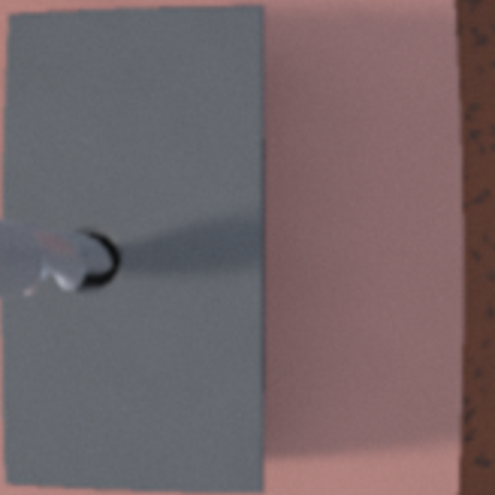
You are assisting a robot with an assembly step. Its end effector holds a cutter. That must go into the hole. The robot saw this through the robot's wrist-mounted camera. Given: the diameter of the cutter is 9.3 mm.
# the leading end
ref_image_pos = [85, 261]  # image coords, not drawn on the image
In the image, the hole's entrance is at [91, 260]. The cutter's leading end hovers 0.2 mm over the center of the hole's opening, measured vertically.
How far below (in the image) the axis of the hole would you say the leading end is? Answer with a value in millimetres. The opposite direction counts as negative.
0.1

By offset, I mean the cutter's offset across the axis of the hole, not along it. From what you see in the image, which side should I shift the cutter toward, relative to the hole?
The right
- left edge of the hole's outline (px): [64, 260]
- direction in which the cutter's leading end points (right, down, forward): [0.06, 0.04, 1.00]
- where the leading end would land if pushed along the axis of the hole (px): [86, 261]
